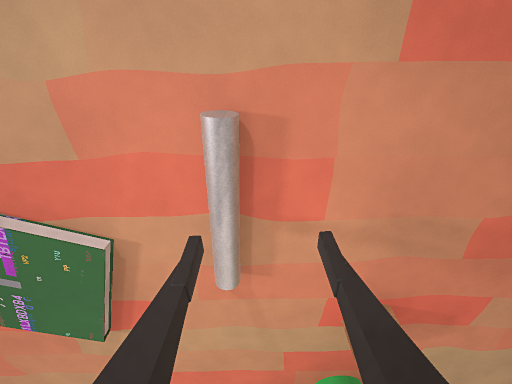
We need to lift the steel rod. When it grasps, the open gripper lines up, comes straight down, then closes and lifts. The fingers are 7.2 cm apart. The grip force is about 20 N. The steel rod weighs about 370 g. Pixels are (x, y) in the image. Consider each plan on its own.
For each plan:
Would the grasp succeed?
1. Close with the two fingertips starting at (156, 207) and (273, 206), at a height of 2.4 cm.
No
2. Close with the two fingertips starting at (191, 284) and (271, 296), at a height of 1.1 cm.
No
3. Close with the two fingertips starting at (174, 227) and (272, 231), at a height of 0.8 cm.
Yes
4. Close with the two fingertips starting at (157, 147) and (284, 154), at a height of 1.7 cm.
No
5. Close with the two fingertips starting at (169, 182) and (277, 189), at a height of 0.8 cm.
Yes
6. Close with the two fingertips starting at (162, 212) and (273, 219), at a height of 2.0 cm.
No
